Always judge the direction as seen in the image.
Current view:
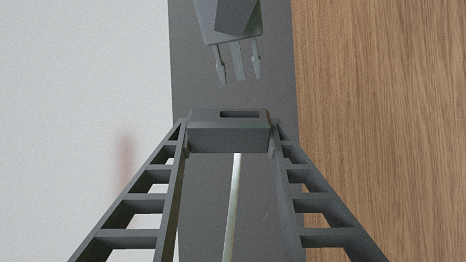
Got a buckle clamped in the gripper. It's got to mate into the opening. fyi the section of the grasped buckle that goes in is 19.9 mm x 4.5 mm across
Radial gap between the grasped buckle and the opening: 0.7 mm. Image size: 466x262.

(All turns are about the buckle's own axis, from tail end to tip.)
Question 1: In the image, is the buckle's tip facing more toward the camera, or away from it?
away
